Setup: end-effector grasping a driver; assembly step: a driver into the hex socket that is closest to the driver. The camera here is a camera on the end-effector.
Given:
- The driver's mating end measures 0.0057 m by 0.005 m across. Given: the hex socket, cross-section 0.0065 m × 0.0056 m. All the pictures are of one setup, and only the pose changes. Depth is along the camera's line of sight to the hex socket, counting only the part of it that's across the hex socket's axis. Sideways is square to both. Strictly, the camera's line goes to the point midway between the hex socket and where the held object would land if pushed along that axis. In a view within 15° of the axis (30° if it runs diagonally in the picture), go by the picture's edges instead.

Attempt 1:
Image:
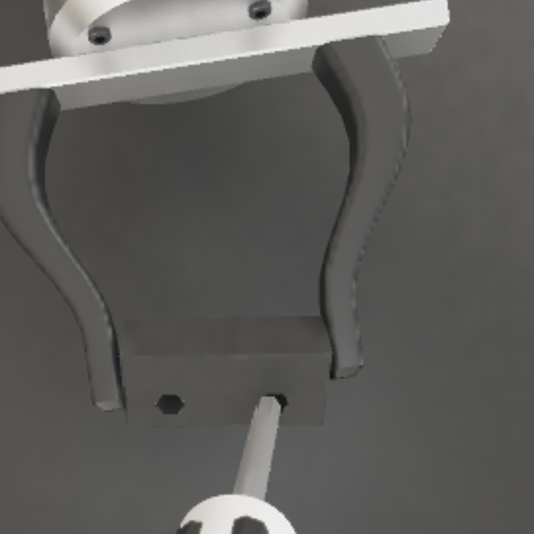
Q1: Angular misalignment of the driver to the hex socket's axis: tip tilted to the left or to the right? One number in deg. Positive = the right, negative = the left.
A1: +7.5
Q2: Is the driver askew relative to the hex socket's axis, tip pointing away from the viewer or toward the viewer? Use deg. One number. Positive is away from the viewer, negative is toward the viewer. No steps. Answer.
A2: +15.5
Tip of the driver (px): [268, 406]

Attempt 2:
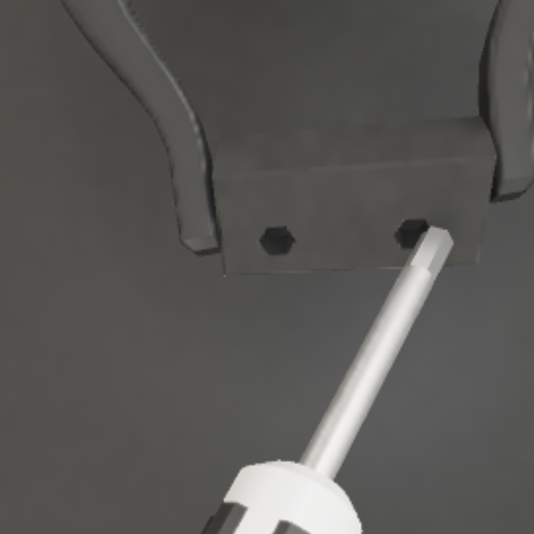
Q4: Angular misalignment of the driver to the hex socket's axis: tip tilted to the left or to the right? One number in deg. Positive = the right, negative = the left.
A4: +25.9
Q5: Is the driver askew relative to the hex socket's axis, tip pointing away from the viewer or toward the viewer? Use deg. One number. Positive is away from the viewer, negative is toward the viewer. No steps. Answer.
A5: -8.3
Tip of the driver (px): [438, 237]

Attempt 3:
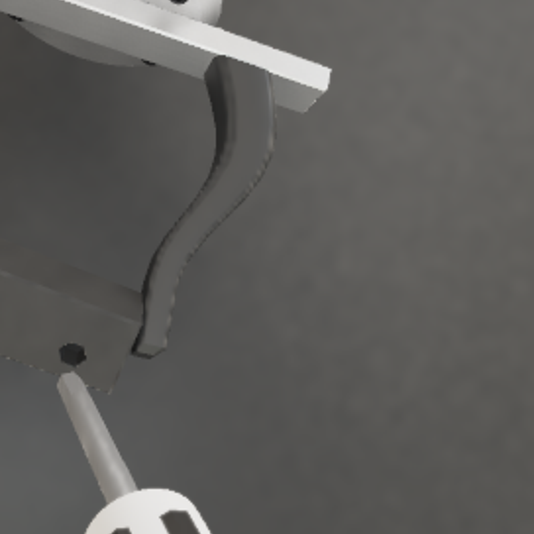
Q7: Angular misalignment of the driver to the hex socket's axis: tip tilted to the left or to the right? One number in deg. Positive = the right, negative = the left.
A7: -16.6
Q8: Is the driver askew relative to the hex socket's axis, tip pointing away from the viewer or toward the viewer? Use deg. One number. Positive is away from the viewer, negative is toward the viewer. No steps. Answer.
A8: +8.9
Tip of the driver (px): [69, 382]

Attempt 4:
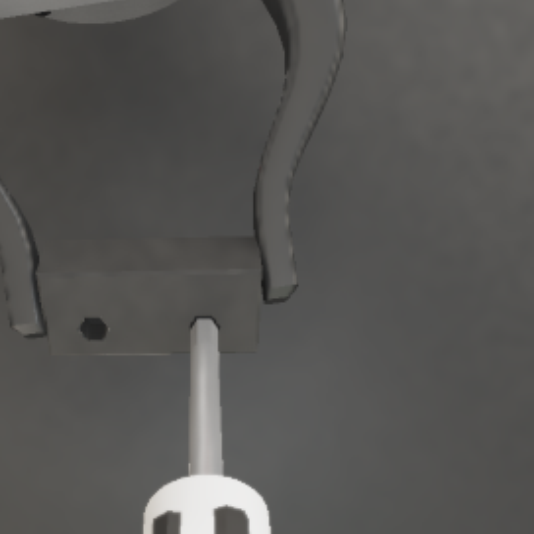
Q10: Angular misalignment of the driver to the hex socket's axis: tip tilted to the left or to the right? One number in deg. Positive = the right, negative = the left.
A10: 0.0
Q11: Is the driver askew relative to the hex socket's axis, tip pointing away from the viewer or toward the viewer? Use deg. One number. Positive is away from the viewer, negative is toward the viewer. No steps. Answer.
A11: 0.0
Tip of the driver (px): [204, 328]

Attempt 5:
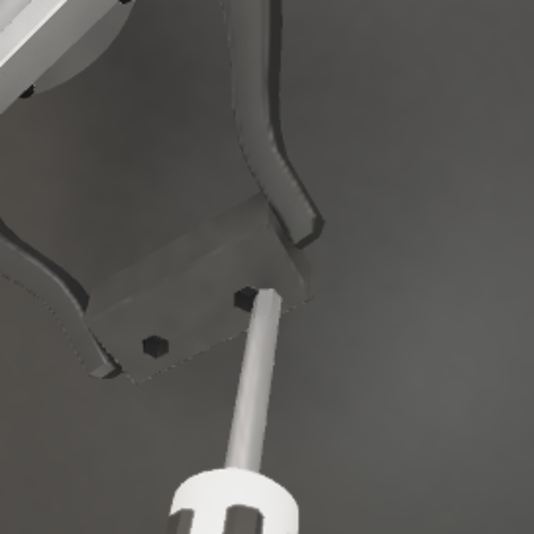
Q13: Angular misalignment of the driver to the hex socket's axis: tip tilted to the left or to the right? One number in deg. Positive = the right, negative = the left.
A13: +5.8
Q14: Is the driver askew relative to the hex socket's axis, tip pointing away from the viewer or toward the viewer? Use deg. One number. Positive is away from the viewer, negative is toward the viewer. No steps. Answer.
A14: -3.3
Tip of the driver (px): [268, 298]

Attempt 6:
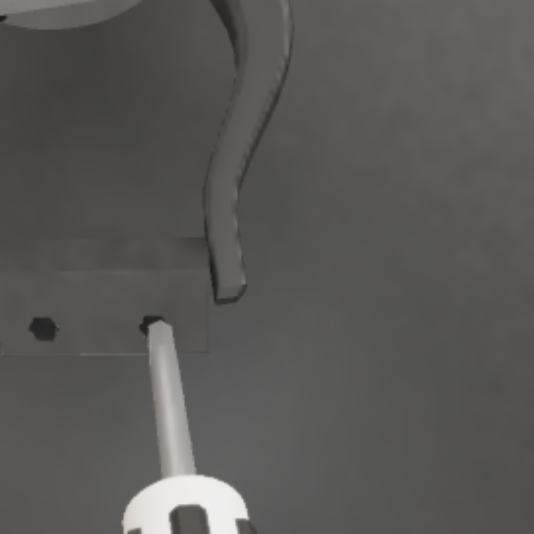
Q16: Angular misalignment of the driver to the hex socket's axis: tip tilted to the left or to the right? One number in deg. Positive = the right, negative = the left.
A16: -6.4
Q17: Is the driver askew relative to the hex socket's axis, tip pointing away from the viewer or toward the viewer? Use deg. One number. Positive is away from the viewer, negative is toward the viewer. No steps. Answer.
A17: -0.2
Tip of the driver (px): [159, 331]

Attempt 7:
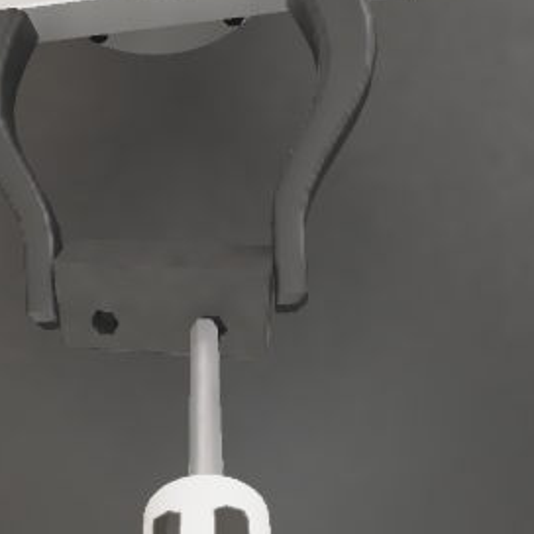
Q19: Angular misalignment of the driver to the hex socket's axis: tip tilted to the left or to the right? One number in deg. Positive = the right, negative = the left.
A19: -9.9
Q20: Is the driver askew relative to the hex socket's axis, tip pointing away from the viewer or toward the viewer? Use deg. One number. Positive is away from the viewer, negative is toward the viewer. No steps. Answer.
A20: -3.8
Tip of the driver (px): [204, 328]

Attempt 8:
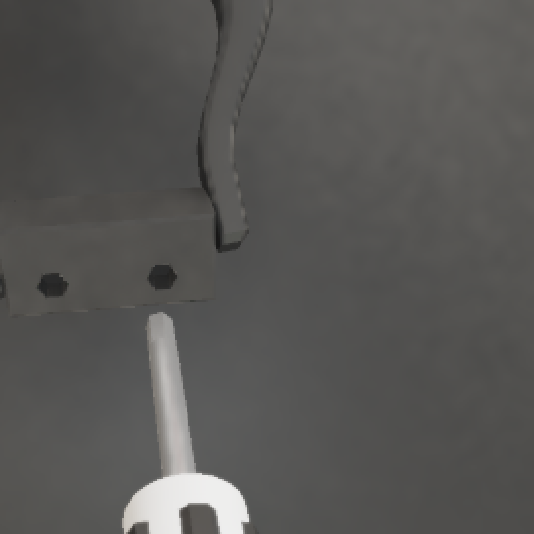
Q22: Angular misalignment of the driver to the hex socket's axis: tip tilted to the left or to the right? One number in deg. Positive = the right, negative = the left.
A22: +1.5
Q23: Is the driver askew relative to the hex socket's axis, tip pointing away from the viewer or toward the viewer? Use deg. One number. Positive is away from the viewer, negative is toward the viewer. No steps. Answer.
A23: -2.3
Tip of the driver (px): [159, 322]
